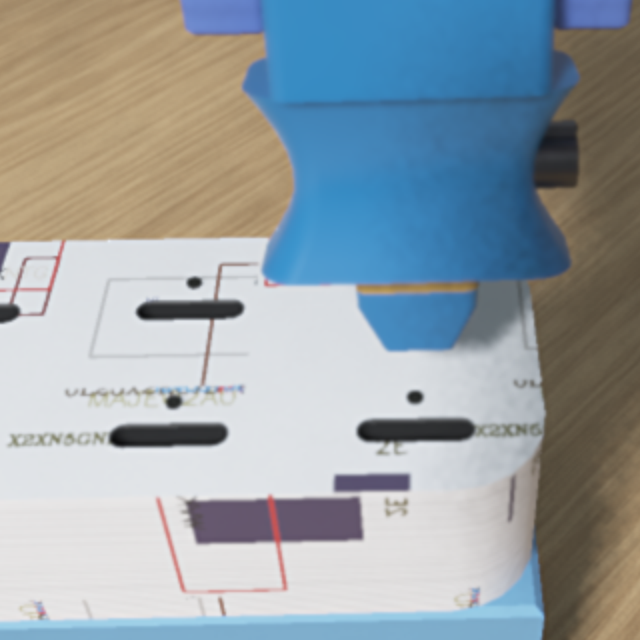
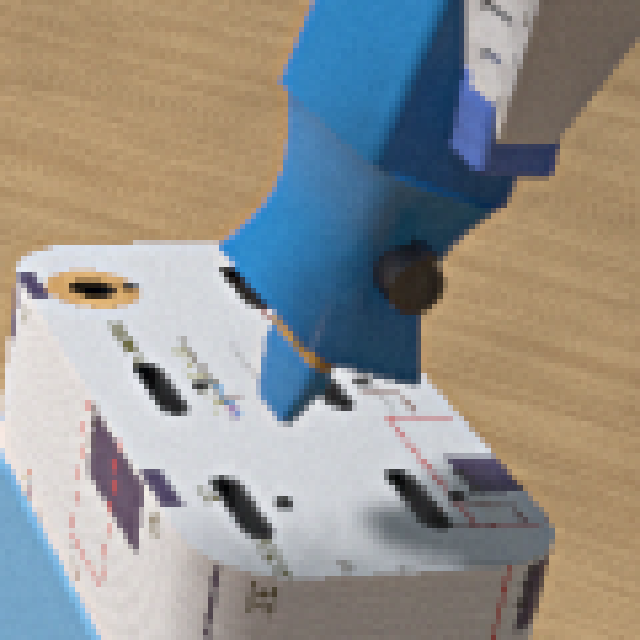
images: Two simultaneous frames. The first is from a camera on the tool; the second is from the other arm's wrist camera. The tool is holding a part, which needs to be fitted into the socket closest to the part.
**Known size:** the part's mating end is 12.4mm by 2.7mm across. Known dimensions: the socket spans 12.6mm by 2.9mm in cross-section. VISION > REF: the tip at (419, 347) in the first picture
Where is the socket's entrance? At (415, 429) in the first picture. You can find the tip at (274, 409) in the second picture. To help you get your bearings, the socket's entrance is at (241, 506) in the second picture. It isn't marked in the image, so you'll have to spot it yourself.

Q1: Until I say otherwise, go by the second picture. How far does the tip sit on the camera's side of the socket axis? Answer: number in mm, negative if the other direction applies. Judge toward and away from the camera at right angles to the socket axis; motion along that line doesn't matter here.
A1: -0.2

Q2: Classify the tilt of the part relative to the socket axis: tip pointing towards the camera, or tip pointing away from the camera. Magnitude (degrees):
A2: Towards, 7°

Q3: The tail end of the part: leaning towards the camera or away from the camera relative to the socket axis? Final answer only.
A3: Away

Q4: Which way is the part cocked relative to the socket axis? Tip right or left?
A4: Left

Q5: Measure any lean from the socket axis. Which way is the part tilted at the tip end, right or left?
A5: Left
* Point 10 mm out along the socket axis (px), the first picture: (414, 367)
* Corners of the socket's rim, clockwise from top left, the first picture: (359, 420), (471, 418), (472, 439), (359, 441)
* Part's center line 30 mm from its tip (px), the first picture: (410, 65)
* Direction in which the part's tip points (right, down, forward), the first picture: [0.02, 0.86, 0.50]
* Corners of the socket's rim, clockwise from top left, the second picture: (208, 478), (235, 477), (276, 536), (248, 537)
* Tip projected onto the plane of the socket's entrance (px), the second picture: (258, 508)
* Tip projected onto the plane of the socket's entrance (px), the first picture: (420, 418)
